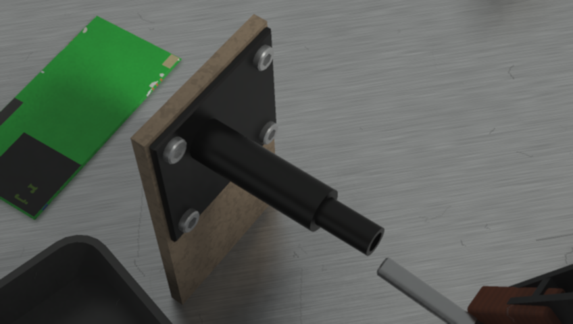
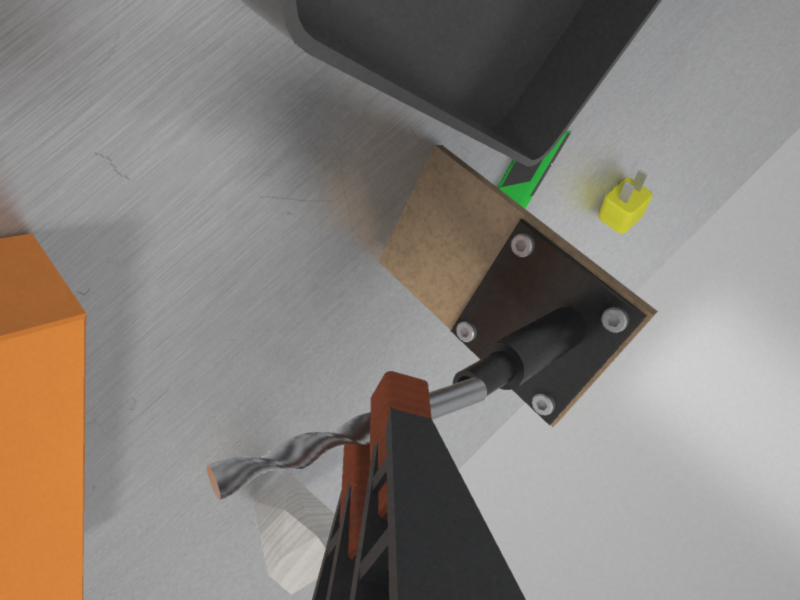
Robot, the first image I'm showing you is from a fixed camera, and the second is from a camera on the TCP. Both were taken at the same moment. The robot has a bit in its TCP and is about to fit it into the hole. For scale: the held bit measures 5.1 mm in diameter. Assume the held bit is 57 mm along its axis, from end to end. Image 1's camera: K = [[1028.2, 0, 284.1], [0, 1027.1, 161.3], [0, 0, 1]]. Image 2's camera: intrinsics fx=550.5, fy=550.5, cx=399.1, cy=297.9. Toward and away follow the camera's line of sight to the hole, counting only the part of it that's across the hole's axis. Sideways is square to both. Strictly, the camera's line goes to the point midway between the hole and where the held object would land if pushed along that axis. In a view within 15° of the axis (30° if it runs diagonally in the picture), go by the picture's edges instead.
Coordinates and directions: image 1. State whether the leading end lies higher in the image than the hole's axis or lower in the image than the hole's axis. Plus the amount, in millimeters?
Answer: 3.9 mm lower

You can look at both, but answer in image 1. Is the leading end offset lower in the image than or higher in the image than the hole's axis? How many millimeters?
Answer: 3.9 mm lower

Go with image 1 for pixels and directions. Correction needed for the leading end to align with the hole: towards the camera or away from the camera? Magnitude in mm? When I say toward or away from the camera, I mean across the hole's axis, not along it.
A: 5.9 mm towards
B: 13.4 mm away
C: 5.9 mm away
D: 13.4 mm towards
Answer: C

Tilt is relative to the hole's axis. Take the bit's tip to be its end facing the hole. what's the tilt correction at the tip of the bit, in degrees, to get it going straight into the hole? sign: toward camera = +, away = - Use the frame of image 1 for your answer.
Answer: -8°

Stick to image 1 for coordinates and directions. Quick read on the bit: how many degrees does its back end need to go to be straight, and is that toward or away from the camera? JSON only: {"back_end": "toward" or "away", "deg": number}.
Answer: {"back_end": "toward", "deg": 8}

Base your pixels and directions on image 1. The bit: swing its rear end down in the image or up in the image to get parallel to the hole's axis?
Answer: Up

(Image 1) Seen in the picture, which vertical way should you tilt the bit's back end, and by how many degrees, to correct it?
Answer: Up, 4°
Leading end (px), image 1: (381, 264)
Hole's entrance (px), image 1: (375, 242)
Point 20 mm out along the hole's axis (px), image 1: (446, 284)
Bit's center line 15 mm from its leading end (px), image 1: (434, 302)
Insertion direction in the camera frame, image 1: [-0.80, -0.48, 0.35]
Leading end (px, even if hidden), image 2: (478, 389)
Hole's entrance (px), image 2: (467, 387)
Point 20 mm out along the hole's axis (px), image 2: (411, 421)
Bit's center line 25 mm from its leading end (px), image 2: (387, 421)
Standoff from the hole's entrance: 5.5 mm
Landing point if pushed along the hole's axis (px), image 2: (492, 380)
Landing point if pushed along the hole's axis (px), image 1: (361, 252)

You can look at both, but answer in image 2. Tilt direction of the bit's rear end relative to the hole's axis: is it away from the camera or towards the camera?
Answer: Away

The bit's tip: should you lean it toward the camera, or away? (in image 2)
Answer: away
